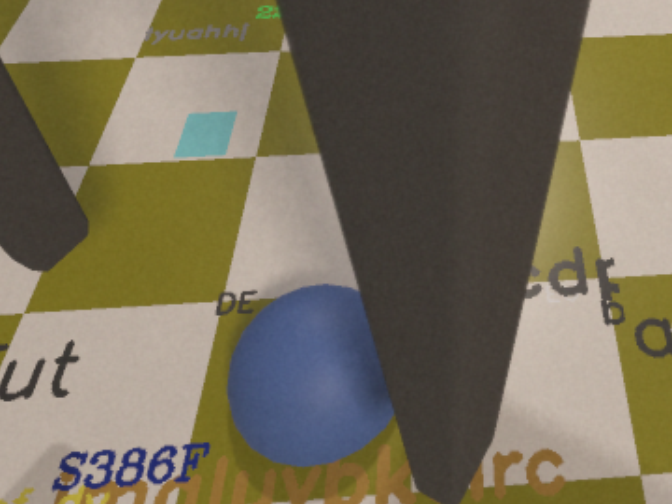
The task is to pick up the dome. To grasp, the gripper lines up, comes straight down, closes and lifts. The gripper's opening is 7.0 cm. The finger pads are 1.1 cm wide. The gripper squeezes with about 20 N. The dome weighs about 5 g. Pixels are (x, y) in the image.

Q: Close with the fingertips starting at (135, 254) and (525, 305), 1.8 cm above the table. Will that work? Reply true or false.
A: false
